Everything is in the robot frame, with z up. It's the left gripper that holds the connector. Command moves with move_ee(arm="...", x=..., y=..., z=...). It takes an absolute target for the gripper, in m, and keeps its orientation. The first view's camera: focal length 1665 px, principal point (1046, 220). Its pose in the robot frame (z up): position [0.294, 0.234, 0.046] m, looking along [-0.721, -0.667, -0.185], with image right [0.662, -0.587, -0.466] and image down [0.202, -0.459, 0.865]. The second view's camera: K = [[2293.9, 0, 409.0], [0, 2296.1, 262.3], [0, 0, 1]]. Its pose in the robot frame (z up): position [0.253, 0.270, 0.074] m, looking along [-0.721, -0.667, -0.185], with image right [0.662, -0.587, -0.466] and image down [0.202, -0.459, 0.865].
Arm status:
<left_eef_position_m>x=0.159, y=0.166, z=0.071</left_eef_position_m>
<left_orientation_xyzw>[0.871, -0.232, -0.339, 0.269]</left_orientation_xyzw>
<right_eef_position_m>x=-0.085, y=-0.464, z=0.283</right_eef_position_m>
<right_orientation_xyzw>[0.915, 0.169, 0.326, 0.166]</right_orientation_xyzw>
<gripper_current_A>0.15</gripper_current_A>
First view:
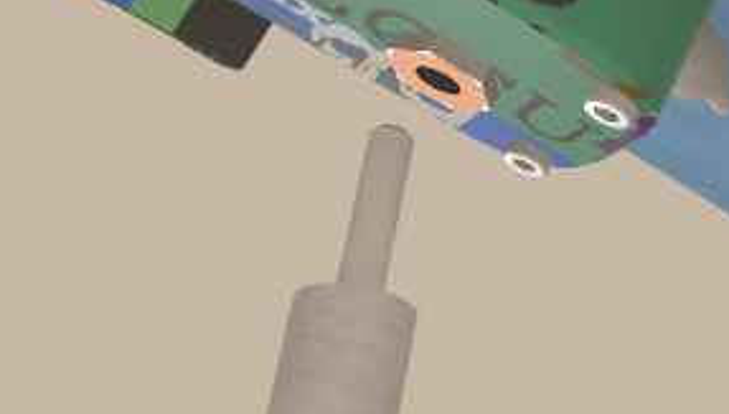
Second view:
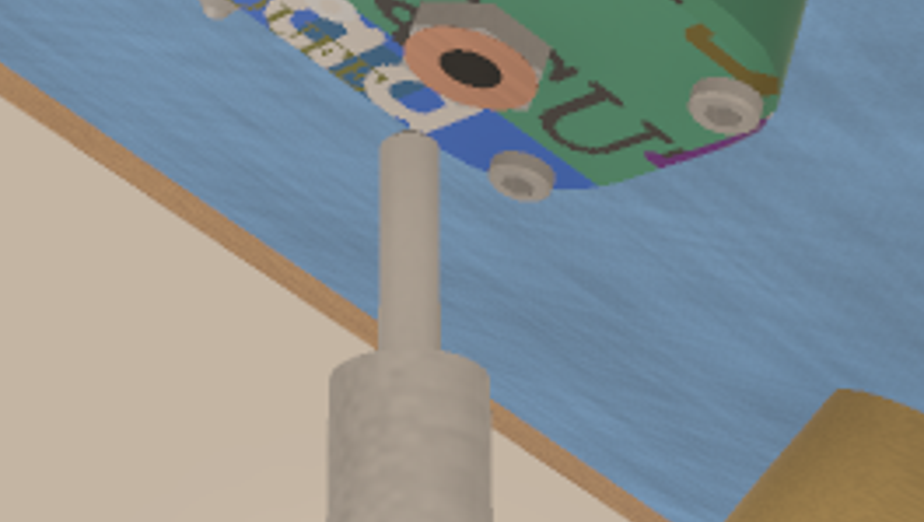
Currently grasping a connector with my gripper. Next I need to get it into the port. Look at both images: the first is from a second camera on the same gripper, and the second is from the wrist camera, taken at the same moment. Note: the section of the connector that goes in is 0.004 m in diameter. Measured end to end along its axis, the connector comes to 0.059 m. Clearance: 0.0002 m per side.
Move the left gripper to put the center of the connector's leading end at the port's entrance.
move_ee(arm="left", x=0.161, y=0.166, z=0.065)
